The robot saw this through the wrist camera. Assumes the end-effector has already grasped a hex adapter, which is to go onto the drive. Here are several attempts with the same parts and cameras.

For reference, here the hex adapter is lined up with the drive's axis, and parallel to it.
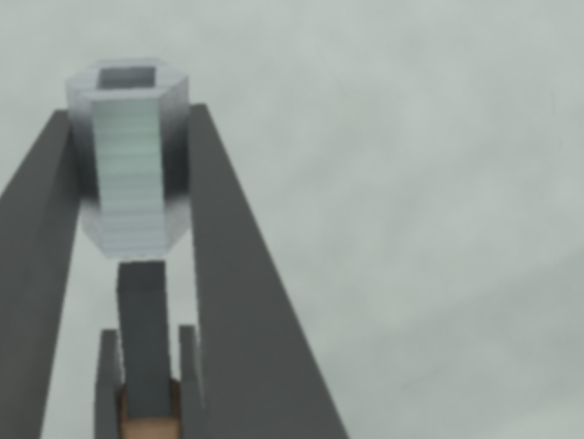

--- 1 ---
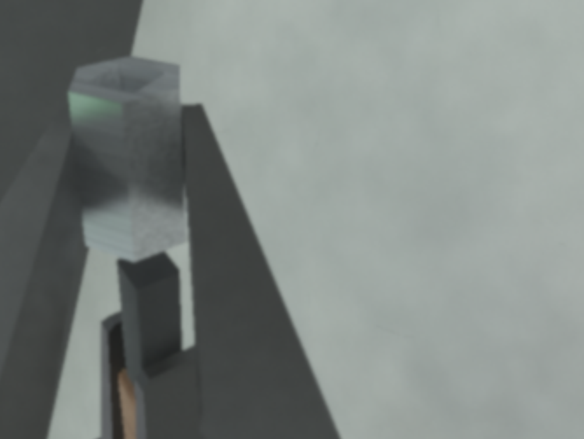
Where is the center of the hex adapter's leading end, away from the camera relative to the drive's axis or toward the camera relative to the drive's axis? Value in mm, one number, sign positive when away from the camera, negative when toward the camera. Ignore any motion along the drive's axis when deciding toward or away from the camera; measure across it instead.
1.5
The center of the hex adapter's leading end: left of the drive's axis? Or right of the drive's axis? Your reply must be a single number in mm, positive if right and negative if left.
-1.4
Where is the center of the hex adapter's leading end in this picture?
(137, 228)
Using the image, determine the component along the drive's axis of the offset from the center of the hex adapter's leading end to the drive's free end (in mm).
8.0 mm

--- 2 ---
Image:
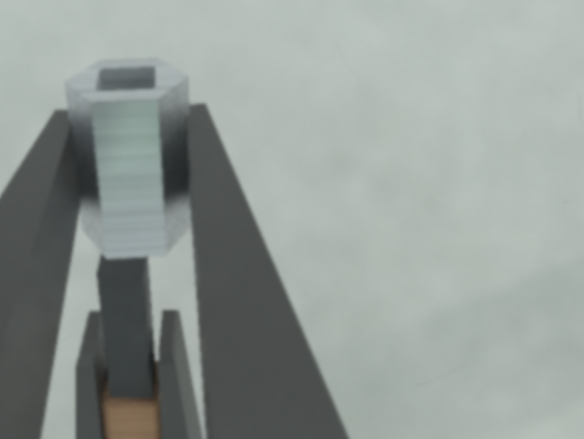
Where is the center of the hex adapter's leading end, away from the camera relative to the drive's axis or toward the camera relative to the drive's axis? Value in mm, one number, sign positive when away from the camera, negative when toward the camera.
-5.7
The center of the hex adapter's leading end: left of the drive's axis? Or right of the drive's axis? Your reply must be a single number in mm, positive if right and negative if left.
3.5
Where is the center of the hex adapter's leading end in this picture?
(137, 228)
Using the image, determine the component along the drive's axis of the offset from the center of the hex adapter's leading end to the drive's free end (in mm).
11.3 mm

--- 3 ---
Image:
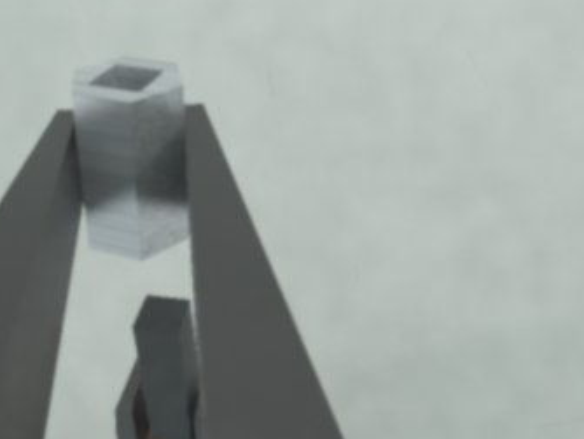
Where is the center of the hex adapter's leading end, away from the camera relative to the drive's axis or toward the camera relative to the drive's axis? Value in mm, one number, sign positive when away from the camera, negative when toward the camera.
3.3
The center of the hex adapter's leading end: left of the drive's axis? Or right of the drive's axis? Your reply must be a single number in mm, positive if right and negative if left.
-2.0
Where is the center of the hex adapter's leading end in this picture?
(137, 228)
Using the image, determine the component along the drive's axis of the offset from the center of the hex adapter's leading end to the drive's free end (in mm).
18.7 mm
